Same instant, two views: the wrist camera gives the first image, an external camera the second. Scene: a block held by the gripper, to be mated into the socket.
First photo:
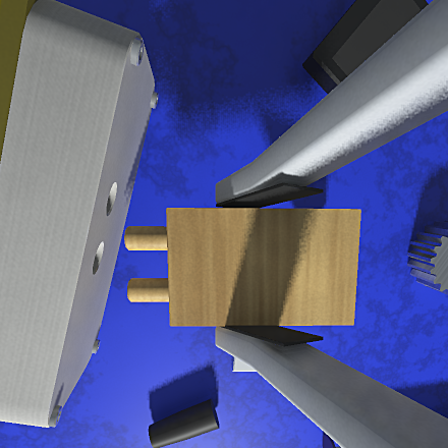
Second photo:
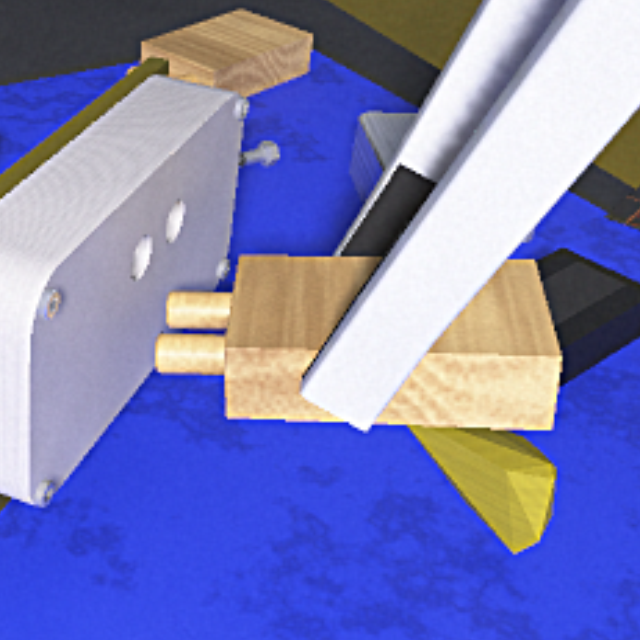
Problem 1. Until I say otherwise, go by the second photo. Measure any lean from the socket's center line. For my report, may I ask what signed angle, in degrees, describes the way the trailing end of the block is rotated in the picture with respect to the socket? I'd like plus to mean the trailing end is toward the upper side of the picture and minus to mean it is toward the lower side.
+15°
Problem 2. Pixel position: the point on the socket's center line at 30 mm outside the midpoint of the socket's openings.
[293, 275]
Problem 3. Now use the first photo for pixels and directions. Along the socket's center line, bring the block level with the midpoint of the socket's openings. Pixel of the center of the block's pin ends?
[106, 259]
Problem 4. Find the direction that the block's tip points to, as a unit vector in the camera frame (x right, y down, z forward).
[-1.00, 0.00, -0.04]
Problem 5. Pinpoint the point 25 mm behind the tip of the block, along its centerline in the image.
[203, 264]
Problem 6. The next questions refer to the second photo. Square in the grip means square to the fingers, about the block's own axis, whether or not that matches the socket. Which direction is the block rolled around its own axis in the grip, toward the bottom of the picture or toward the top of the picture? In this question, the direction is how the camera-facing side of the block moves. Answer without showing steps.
Down
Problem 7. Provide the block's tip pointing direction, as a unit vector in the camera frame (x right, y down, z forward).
[-0.98, -0.02, 0.20]
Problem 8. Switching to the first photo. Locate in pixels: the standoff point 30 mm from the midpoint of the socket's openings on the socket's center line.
[205, 255]
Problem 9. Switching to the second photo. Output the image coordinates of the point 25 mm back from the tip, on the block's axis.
[284, 333]
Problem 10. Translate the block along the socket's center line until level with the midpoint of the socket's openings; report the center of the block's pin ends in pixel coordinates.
[131, 321]
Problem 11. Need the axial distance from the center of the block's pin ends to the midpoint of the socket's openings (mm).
7.3
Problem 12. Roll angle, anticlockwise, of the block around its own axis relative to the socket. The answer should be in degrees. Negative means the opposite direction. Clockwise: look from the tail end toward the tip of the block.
-1
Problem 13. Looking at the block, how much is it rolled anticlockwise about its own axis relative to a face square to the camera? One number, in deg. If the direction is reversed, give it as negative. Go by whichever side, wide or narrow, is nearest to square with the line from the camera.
31
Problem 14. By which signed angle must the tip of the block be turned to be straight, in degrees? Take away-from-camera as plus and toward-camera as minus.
+10°
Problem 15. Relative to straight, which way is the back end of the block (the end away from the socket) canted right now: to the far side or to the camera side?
Far side
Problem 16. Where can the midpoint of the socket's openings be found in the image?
[158, 239]
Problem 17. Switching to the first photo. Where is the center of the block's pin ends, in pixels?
[128, 264]
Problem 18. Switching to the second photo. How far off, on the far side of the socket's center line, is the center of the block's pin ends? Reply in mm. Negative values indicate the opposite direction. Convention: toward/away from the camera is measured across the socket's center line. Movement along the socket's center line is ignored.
-2.2
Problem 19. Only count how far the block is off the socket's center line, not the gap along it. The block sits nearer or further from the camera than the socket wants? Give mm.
Nearer, 2.2 mm.
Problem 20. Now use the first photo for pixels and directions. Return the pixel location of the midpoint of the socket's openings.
[104, 229]
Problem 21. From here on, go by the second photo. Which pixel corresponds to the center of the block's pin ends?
[163, 330]
